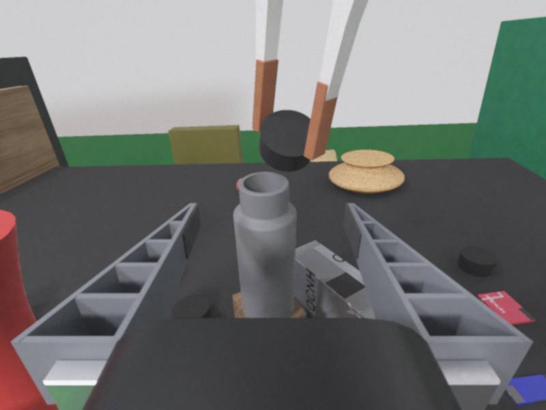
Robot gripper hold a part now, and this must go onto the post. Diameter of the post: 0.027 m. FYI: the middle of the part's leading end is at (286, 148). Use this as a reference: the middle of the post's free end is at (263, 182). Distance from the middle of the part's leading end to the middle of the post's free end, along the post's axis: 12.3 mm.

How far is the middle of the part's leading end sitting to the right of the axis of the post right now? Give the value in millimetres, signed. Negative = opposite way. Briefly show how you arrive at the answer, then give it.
Leading end at (286, 148), post at (263, 182)
Gap along the axis ≈ 12.3 mm
Pushed straight on, it lands at (285, 168)
Its miss has a component of 22.2 px right
Scale that way ≈ 1.79 px/mm
Offset = 22.2 / 1.79 = 12.4 mm
=> 12.4

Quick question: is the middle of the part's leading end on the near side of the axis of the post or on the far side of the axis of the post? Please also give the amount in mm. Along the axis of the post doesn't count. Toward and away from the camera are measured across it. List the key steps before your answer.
Leading end at (286, 148), post at (263, 182)
Gap along the axis ≈ 12.3 mm
Pushed straight on, it lands at (285, 168)
Its miss has a component of 13.3 px to the far side
Scale that way ≈ 0.81 px/mm
Offset = 13.3 / 0.81 = 16.4 mm
=> Far side, 16.4 mm

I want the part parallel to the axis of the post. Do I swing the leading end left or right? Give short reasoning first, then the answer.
Leading end at (286, 148)
10 mm back along its center line: (288, 137)
If it were straight, that would be at (286, 131)
The difference has a component of 2.2 px right
At about 1.87 px/mm, that's 2.2 / 1.87 = 1.2 mm
Its tail end leans asin(1.2 / 10) = 7° that way, so its leading end points left
=> Right

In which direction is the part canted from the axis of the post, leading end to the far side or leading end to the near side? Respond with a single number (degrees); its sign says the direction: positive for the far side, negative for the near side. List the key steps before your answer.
If it were straight, the part would be seen about 68° from end-on
It's seen about 37° from end-on
Its tail end leans 68 - 37 = 31° to the near side, so its leading end points to the far side
=> 31

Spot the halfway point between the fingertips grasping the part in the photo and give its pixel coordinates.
(286, 141)

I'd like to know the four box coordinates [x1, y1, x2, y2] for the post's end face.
[239, 172, 287, 194]

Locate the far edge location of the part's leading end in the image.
(287, 127)

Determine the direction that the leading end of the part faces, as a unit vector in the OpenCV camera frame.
[-0.10, 0.43, 0.90]

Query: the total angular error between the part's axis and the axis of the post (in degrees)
32°
